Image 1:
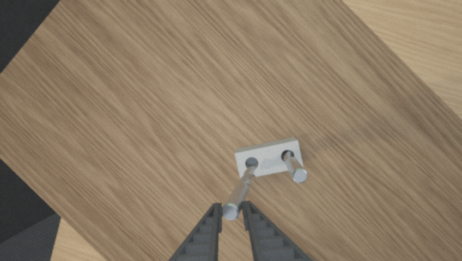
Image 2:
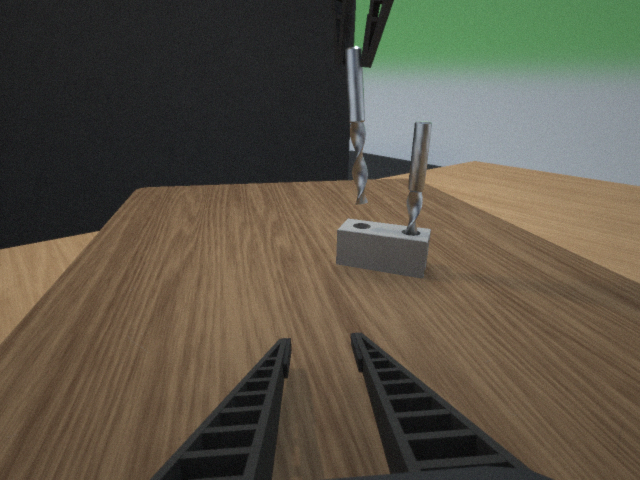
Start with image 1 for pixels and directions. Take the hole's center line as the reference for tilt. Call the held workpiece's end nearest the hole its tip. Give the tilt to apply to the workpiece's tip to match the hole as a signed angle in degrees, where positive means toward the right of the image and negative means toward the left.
-7°
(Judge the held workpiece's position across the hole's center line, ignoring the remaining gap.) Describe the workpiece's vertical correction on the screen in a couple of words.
Move it up
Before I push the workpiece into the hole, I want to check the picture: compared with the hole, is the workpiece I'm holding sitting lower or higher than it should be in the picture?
lower
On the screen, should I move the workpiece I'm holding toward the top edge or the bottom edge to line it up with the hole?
top
